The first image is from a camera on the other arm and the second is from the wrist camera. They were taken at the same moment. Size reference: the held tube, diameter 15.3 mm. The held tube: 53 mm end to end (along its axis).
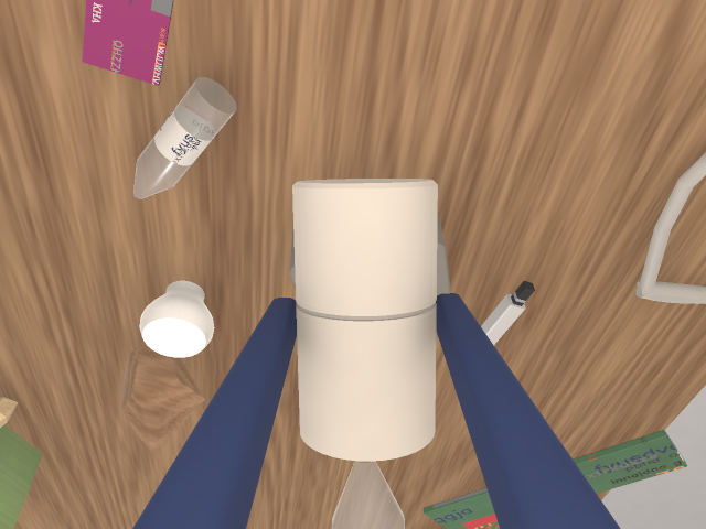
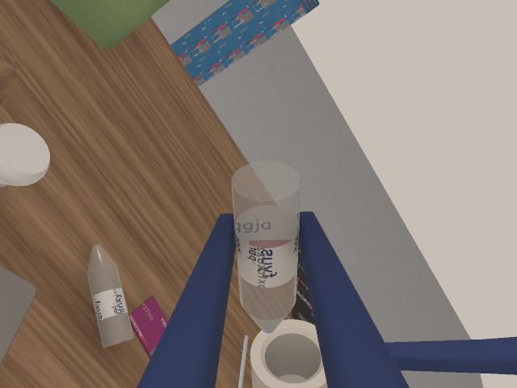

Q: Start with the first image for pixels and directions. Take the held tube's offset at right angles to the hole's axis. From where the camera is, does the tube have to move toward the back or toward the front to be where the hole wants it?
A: front
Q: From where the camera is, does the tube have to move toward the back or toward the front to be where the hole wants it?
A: front
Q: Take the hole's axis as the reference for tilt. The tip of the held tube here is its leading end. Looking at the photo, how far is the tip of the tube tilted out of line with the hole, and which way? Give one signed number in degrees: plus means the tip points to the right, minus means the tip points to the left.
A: -2°
